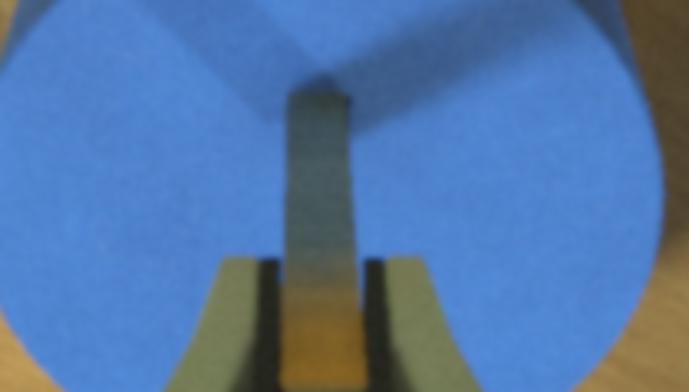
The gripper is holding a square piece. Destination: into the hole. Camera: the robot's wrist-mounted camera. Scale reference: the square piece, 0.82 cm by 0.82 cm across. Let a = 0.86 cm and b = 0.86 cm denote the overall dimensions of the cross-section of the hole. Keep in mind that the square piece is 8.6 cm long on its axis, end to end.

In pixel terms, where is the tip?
(316, 119)
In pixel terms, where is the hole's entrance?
(320, 121)
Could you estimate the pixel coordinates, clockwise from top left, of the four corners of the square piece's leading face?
(286, 91), (345, 91), (345, 147), (286, 147)
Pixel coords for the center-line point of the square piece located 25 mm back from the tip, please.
(317, 187)
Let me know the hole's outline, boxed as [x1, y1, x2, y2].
[288, 93, 352, 148]
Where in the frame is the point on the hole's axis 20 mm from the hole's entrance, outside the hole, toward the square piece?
(319, 199)
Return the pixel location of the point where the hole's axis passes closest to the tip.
(320, 124)
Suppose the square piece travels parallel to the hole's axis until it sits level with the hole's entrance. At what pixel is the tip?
(316, 116)
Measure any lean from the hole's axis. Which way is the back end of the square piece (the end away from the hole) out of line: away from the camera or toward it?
Toward it
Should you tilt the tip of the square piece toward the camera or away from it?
toward
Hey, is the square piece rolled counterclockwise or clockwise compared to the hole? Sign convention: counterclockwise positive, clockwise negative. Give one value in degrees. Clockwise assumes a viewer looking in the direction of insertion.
+2
